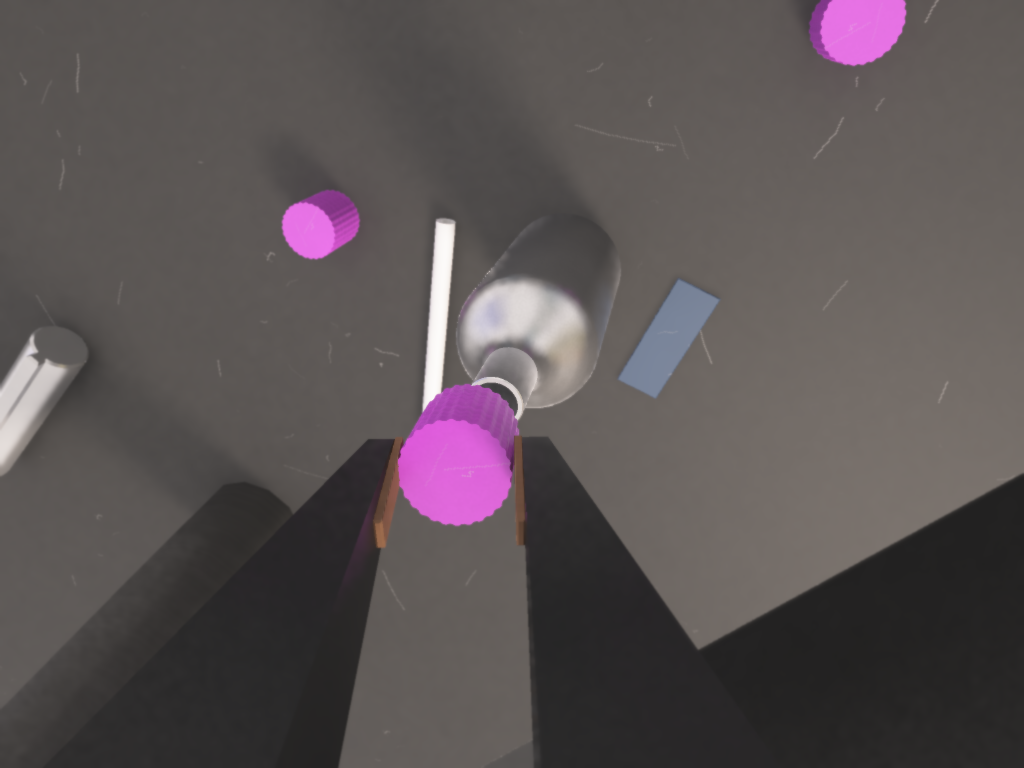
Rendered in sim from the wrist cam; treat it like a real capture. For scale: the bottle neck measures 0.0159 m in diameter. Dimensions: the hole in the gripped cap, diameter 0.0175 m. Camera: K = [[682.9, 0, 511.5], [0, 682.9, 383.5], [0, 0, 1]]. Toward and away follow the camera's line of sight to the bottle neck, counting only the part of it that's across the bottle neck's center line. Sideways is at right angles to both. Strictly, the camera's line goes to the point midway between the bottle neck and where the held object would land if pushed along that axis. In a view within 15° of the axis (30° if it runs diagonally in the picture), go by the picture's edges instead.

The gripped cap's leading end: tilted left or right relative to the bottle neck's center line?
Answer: Left

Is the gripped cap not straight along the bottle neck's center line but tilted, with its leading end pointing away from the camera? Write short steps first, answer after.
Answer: If it were straight, the gripped cap would be seen about 36° from end-on
It's seen about 22° from end-on
Its tail end leans 36 - 22 = 14° towards the camera, so its leading end points away from the camera
So: Yes

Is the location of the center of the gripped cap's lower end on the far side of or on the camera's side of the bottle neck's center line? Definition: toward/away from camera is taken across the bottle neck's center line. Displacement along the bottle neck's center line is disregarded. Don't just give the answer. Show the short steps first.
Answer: Leading end at [469, 431], bottle neck at [494, 403]
Gap along the axis ≈ 25.6 mm
Pushed straight on, it lands at [496, 381]
Its miss has a component of 21.2 px towards the camera
Scale that way ≈ 3.2 px/mm
Offset = 21.2 / 3.2 = 6.6 mm
So: Camera's side
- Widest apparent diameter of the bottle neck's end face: 59 px
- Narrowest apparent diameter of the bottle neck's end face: 50 px
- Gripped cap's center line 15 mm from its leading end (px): [460, 456]
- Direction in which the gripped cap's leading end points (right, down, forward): [0.07, -0.29, 0.95]
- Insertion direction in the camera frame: [0.23, -0.46, 0.86]
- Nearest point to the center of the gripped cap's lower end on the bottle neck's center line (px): [467, 456]
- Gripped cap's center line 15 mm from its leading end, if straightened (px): [449, 467]
